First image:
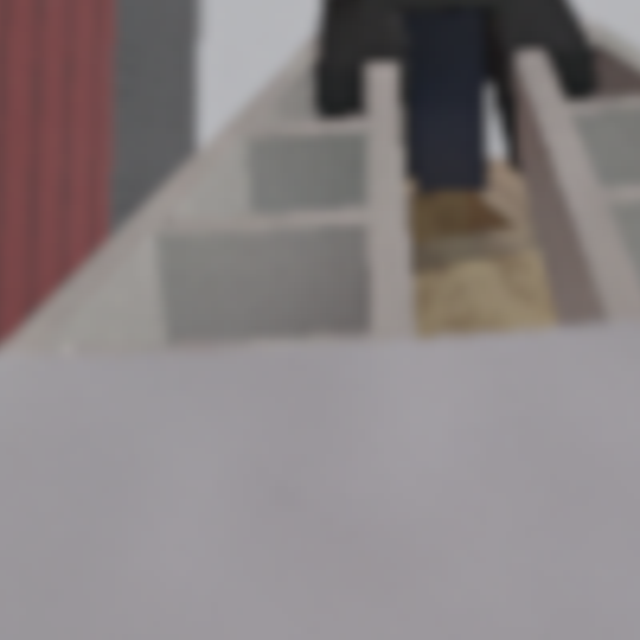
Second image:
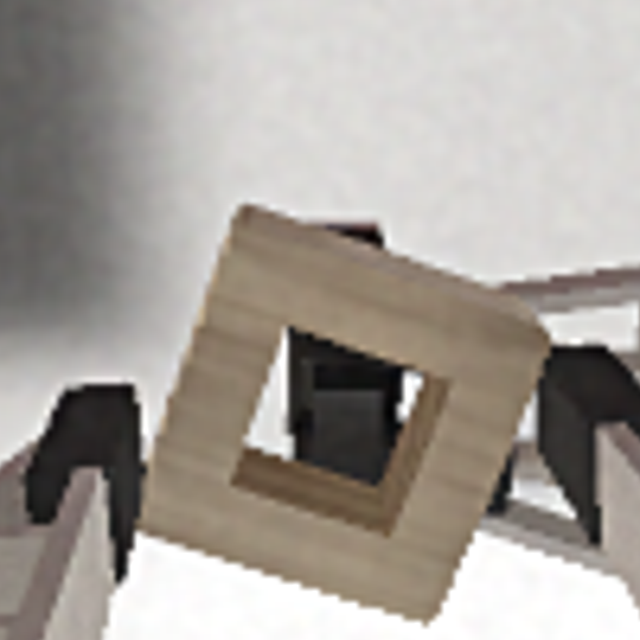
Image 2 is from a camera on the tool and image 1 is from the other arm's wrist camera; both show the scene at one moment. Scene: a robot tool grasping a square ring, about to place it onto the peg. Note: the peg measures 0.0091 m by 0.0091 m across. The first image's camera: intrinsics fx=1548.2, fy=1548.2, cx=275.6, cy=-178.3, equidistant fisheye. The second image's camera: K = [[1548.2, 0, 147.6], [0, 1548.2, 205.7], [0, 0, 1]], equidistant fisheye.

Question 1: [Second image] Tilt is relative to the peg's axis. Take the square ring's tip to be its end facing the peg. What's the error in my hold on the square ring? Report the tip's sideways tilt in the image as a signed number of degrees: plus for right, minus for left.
-2.6°
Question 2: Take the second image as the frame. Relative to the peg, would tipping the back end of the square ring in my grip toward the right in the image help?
No
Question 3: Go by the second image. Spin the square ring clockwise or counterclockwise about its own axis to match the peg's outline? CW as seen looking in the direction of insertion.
counterclockwise
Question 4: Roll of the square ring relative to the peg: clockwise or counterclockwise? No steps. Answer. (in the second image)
clockwise
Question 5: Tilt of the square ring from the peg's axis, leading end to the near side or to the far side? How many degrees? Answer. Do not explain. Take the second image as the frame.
near side, 0.8 degrees
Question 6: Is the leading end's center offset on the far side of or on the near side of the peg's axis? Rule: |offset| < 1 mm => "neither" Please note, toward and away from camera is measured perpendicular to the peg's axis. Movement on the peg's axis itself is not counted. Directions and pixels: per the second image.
near side
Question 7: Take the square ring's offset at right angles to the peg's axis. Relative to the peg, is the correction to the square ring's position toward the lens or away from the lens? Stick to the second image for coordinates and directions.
Away from the lens
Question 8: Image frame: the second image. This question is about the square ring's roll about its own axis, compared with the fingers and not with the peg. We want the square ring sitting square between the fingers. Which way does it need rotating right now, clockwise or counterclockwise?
It needs rotating counterclockwise, by 24.0°.
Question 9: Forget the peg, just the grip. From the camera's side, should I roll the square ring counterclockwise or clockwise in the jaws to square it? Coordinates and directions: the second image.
counterclockwise
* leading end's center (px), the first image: (410,216)
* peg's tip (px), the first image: (452,180)
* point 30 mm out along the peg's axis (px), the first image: (463,402)
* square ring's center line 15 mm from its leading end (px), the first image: (418,329)
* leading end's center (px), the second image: (332,392)
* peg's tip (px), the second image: (346,422)
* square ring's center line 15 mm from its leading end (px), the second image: (339,426)
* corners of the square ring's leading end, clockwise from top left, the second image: (238,198), (530,299), (419,573), (138,481)
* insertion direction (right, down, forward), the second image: [0.11, -0.14, 0.98]
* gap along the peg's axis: 5.1 mm
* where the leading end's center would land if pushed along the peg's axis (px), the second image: (332,382)
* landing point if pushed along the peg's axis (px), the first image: (408,176)
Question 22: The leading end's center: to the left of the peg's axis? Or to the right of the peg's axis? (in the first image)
left
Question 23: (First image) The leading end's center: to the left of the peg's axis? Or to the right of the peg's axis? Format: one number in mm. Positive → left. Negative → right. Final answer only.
5.3
